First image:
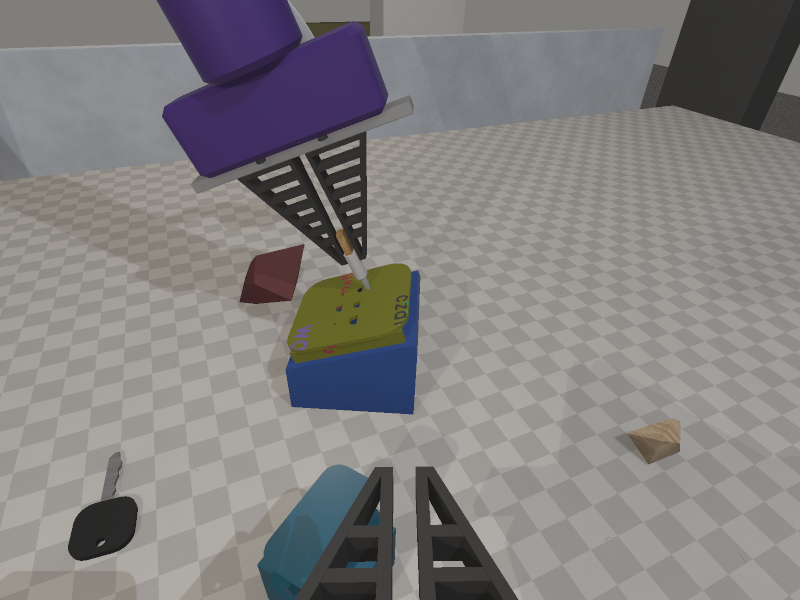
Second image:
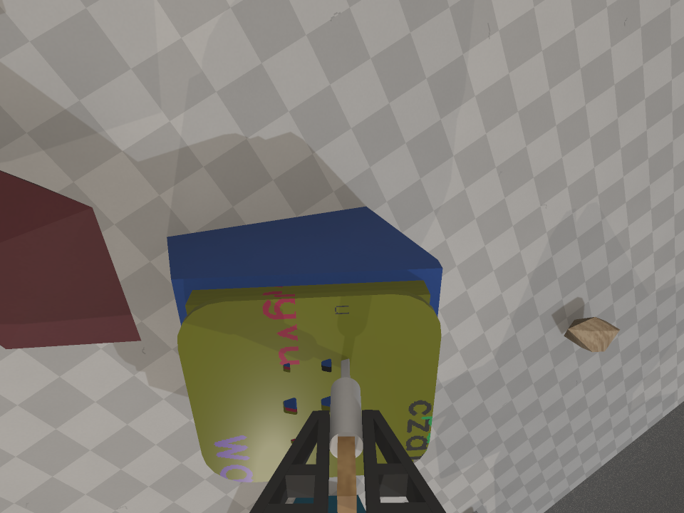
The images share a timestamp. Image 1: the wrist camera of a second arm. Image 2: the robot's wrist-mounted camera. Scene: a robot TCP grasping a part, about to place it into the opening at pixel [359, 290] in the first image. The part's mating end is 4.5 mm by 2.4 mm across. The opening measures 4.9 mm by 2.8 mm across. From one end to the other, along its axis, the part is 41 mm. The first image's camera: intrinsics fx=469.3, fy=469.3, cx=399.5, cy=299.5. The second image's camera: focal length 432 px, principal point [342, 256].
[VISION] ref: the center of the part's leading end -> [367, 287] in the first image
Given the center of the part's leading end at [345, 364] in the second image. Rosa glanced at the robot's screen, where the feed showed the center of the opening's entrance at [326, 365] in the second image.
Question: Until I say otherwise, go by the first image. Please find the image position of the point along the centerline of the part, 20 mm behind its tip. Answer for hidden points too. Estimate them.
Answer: [354, 261]
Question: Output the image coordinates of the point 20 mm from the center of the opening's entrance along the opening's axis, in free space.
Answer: [348, 263]
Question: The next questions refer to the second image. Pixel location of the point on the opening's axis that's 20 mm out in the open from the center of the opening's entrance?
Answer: [329, 421]
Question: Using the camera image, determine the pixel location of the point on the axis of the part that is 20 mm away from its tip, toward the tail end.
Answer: [345, 422]
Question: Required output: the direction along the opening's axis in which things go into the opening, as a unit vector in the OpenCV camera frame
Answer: [-0.06, -0.45, 0.89]
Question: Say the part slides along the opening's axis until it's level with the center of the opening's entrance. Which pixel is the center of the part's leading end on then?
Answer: [345, 364]
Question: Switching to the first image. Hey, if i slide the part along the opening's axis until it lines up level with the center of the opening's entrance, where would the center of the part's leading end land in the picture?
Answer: [368, 288]
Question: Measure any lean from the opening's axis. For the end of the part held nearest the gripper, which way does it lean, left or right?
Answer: left
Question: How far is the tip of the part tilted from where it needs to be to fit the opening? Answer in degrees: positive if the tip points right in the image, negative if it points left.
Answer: +4°
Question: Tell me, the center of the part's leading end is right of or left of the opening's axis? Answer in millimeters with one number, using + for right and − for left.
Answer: 5
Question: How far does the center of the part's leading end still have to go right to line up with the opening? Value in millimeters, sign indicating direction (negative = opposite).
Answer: -5
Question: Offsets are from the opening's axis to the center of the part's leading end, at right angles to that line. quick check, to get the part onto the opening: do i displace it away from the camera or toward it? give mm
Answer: away from the camera, 1 mm
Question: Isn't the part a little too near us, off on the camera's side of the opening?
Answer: Yes
